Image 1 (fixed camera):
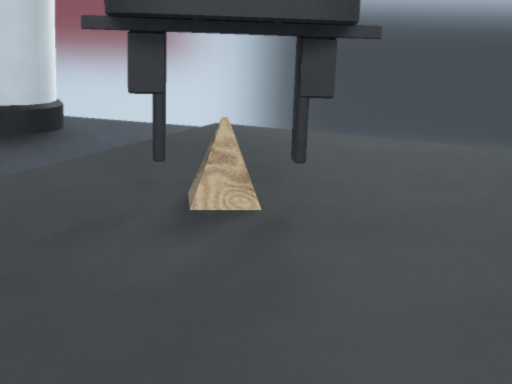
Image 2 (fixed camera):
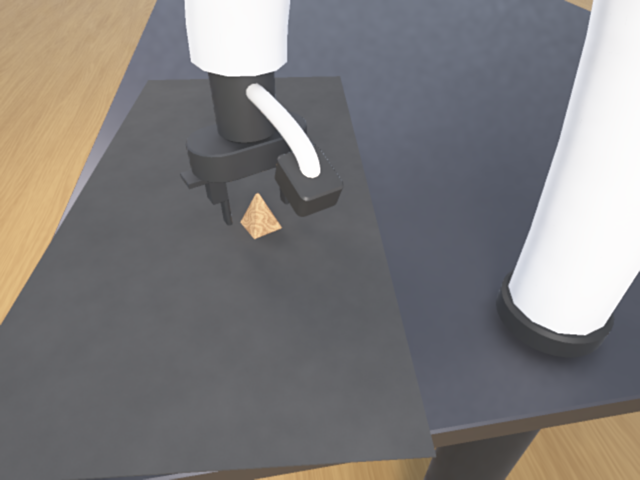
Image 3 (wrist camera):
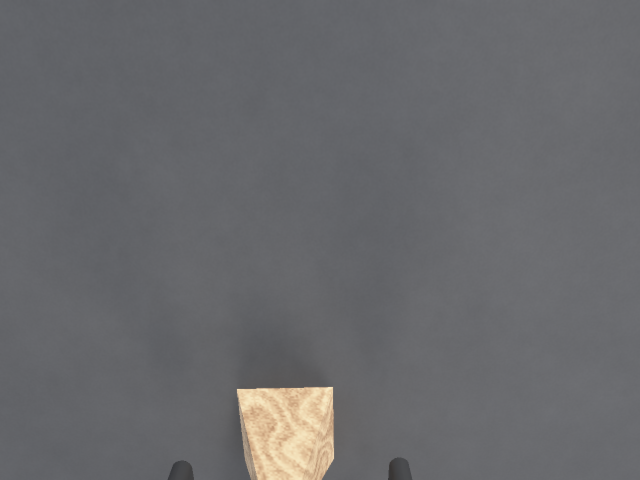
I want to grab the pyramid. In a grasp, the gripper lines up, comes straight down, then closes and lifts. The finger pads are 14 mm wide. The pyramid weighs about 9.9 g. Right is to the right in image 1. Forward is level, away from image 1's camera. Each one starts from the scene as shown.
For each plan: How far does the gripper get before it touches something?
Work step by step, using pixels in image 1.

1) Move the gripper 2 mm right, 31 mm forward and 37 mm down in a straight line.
Path of the gripper's tip: [229, 160] to [234, 217]
Height above the table: 20 mm to -17 mm
After 28 mm, a finger hits the table at [293, 196].
Answer: About 28 mm

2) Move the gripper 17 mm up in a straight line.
Path of the gripper's tip: [229, 160] to [230, 124]
Height above the table: 20 mm to 38 mm
Nothing is in the way.
Answer: All the way
